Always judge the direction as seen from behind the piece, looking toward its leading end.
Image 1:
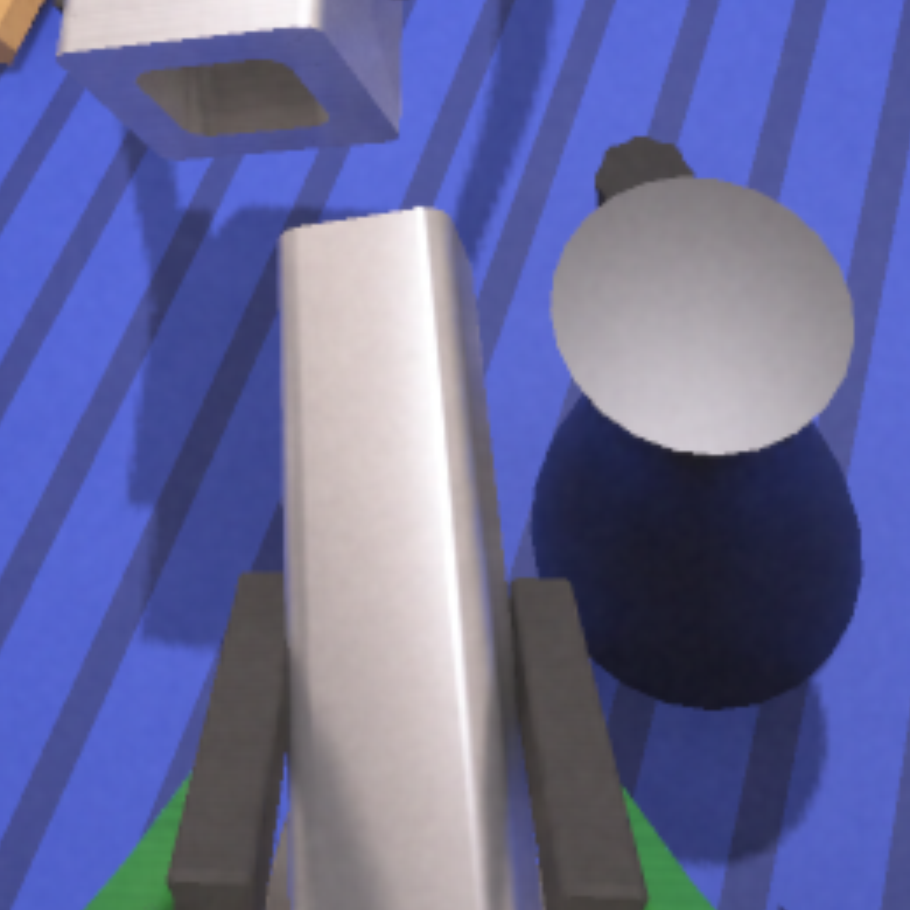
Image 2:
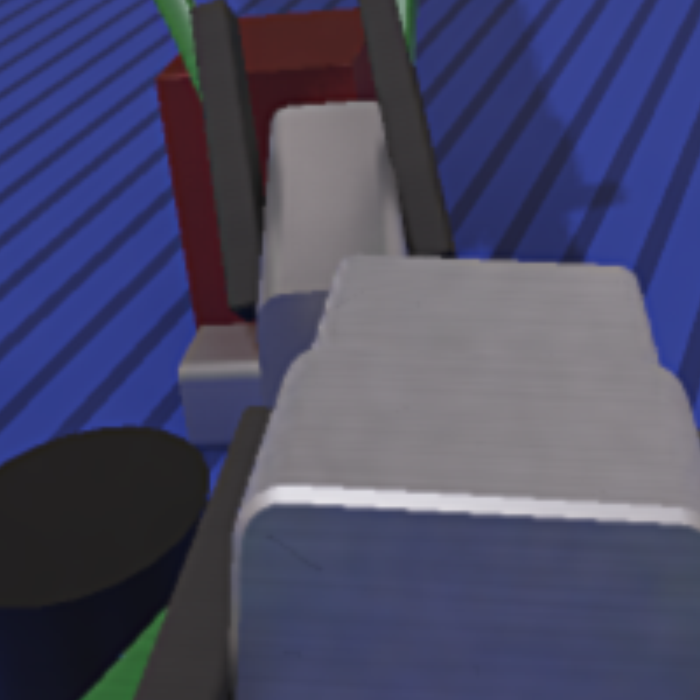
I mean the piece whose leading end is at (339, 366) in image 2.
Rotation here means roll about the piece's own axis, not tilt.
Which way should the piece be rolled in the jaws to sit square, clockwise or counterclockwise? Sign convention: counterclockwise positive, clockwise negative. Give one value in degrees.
-12

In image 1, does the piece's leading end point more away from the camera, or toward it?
Away

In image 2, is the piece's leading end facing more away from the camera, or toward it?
Toward

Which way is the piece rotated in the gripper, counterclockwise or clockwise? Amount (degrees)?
Counterclockwise, 12 degrees
